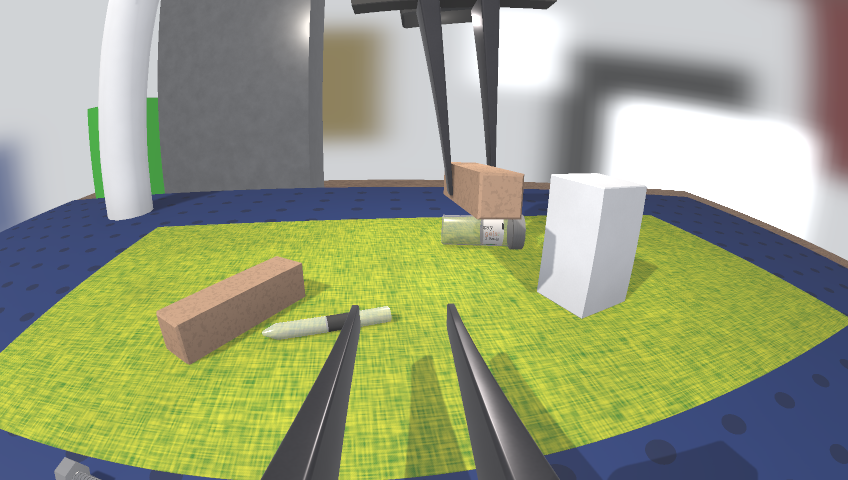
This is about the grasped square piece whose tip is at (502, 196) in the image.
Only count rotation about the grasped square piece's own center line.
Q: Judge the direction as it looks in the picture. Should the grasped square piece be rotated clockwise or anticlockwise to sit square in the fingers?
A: anticlockwise
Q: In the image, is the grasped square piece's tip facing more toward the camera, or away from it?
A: toward
